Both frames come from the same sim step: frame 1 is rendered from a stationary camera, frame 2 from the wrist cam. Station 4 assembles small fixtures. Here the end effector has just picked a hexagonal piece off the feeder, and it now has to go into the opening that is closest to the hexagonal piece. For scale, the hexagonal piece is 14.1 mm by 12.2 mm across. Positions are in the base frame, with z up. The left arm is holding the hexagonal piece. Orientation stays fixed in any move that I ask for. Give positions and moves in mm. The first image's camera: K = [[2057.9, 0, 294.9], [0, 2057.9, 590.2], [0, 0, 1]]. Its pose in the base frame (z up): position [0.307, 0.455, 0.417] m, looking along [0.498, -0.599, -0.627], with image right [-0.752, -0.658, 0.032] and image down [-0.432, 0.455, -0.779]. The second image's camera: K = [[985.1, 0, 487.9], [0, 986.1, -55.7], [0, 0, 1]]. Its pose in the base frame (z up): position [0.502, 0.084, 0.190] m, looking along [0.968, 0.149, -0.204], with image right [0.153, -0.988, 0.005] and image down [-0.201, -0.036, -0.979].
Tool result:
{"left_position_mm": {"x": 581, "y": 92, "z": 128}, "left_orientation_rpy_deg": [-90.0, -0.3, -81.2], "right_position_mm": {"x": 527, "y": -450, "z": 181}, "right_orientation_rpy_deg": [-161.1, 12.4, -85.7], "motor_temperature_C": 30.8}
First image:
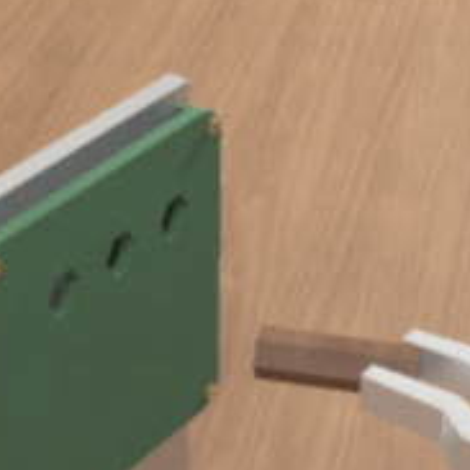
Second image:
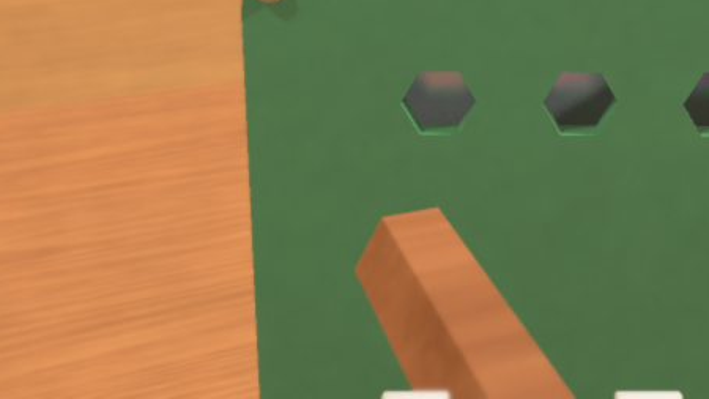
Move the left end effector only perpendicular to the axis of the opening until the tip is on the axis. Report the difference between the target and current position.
{"x": 0, "y": 0, "z": -4}
